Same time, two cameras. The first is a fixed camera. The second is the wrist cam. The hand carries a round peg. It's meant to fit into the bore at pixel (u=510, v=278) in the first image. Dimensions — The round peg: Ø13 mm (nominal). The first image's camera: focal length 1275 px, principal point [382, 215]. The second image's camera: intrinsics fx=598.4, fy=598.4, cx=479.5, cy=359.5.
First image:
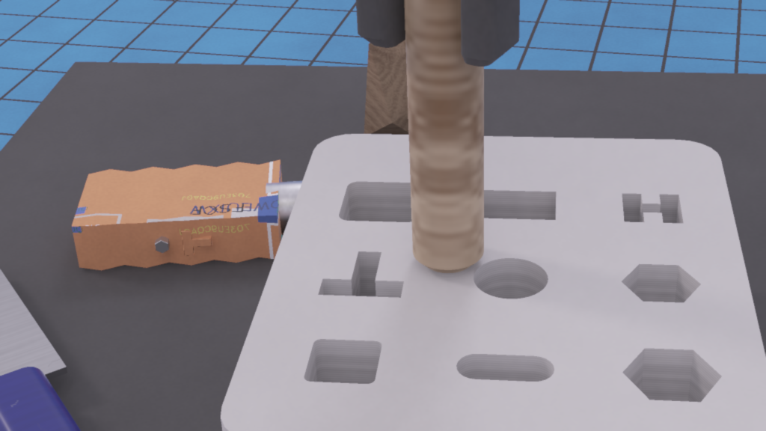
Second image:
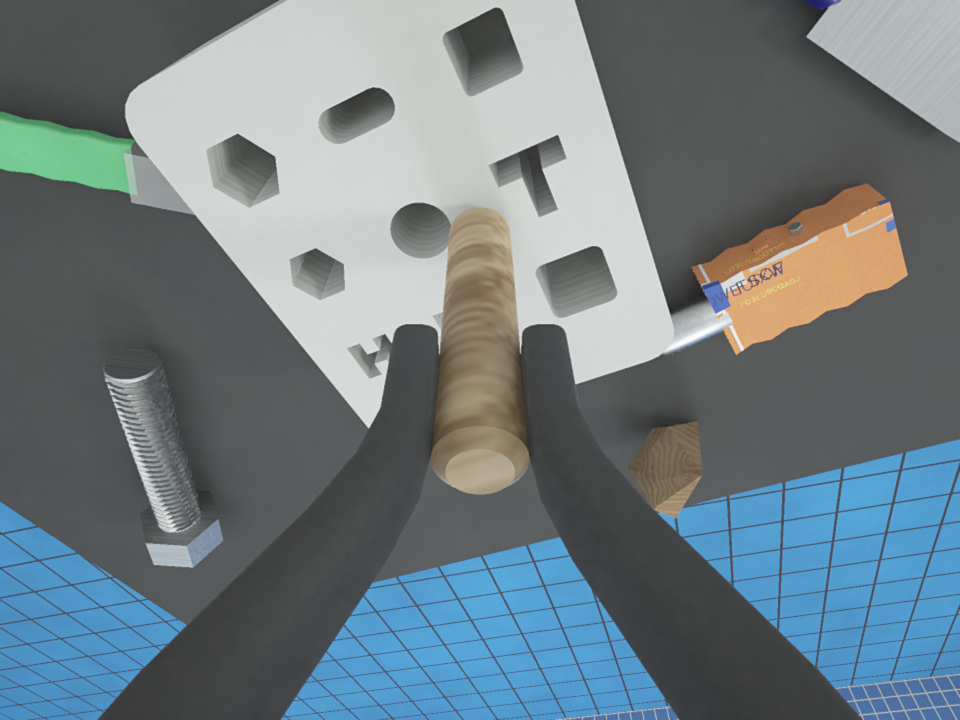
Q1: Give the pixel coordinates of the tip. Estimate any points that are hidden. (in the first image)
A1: [448, 259]
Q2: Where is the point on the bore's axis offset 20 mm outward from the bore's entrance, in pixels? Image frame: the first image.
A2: [511, 179]
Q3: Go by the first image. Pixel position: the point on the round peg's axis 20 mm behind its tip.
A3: [446, 163]
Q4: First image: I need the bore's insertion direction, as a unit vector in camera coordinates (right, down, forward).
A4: [0.04, 0.86, 0.51]
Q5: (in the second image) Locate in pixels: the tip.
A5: [480, 231]
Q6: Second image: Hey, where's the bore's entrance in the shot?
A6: [421, 231]
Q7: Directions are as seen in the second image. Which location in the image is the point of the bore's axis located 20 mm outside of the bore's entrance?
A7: [413, 281]
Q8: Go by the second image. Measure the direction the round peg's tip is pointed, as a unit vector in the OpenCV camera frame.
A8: [0.00, -0.63, 0.77]
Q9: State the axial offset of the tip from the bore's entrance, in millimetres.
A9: 0.1
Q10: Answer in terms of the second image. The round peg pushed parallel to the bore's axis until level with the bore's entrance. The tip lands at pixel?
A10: [480, 231]
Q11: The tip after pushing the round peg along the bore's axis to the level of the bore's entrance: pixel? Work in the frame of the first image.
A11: [448, 260]
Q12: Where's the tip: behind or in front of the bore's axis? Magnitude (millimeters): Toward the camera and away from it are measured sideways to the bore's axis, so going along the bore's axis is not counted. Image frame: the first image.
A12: 5.8 mm behind
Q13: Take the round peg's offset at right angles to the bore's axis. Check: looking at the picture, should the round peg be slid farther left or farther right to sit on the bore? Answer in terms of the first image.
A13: Farther right
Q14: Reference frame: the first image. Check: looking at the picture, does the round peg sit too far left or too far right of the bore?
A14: Too far left
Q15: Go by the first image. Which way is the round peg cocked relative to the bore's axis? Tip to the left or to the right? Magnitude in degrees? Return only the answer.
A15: 0.0°
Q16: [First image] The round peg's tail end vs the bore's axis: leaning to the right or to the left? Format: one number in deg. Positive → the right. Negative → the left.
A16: 0.0
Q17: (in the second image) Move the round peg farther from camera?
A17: Yes
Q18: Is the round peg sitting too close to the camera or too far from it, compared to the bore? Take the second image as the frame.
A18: Too close
